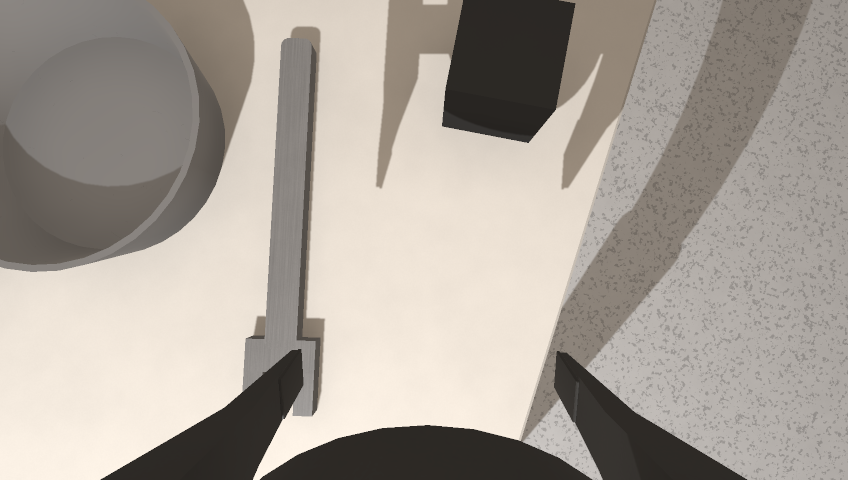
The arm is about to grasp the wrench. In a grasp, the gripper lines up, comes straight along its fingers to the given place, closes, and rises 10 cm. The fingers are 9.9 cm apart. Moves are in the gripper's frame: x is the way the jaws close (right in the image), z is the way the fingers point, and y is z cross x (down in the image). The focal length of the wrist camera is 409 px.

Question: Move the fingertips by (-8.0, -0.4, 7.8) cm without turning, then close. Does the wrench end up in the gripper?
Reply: Yes

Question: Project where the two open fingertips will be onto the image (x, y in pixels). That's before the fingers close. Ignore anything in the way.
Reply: (206, 291) and (375, 292)

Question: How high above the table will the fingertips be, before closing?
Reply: 0.9 cm
